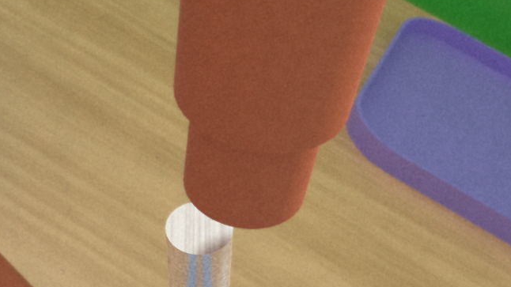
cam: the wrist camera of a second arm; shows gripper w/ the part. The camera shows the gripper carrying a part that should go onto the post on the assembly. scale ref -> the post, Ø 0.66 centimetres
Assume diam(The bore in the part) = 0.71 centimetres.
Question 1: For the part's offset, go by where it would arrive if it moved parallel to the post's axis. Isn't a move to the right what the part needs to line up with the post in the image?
No
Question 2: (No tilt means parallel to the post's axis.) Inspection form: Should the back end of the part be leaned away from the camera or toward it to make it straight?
The back end should be leaned 4° toward the camera.
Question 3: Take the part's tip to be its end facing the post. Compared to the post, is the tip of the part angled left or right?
Left.
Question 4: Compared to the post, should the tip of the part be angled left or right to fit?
Right.
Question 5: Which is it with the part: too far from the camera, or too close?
Too close to the camera, 1 mm.
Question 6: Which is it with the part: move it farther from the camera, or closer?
Move it farther from the camera, 1 mm.
